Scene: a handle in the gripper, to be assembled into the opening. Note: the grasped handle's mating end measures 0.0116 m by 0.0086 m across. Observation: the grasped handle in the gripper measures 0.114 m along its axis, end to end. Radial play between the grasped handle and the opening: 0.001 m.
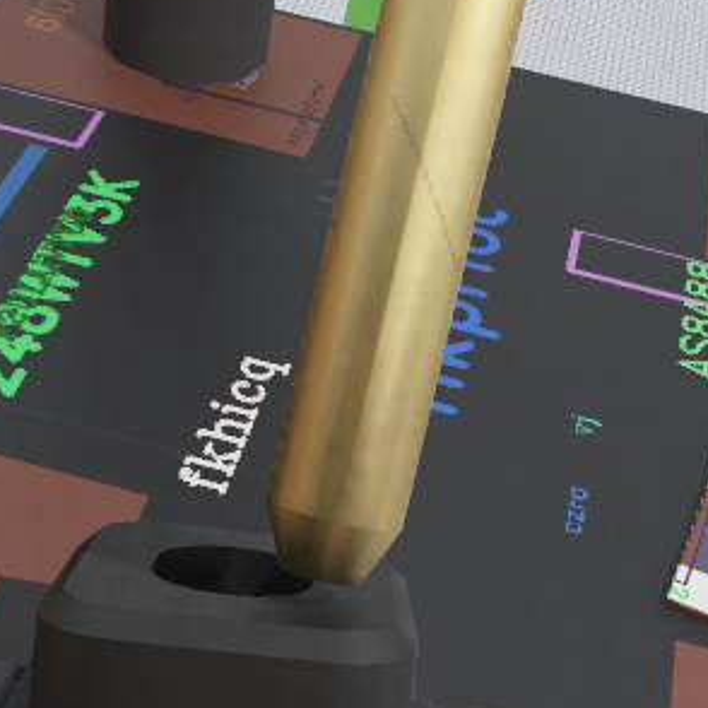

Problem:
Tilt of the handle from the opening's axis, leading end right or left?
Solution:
left
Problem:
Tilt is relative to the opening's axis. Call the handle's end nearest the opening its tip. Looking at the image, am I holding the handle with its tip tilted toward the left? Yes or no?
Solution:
Yes
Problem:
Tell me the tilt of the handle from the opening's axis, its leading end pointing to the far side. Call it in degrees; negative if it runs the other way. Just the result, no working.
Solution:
-4.8
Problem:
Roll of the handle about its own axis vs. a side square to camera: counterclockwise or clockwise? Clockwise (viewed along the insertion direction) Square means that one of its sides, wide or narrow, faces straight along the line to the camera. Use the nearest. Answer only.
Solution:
counterclockwise
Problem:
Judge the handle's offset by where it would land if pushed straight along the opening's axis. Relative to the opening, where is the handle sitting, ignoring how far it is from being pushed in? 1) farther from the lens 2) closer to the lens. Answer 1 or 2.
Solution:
2
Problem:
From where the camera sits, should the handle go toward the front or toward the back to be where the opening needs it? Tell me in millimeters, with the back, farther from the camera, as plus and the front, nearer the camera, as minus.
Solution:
+6 mm
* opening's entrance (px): (233,569)
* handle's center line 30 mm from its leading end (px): (429,103)
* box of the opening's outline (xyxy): [152, 545, 313, 596]
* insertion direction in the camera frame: [-0.10, 0.99, 0.11]
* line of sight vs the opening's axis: 76.6°
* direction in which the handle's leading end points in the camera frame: [-0.23, 0.97, 0.03]
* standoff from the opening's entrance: 2 mm
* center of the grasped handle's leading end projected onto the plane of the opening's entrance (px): (316,600)
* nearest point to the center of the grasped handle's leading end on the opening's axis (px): (236,543)
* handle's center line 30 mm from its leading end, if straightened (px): (370,89)
